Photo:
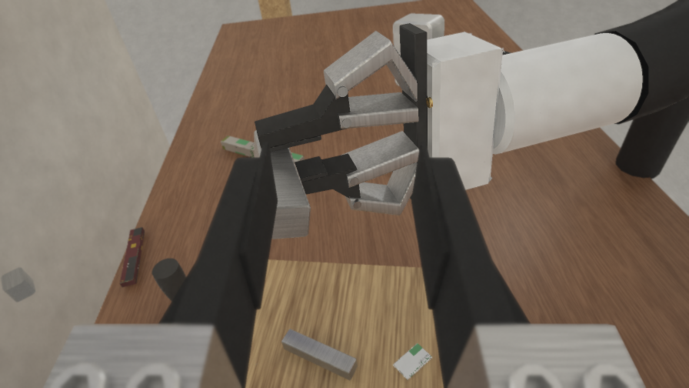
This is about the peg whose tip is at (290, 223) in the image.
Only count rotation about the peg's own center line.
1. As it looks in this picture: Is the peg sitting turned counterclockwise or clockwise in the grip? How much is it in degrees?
clockwise, 14°
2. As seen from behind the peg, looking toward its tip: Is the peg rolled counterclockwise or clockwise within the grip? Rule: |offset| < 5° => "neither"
counterclockwise
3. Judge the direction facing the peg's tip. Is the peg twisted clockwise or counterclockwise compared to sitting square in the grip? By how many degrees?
clockwise, 14°
